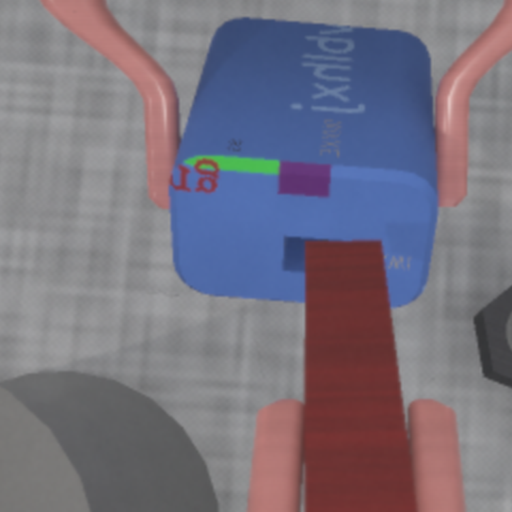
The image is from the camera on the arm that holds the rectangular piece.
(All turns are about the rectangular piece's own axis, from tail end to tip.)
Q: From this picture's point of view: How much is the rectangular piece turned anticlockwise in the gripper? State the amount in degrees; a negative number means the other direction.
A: 0
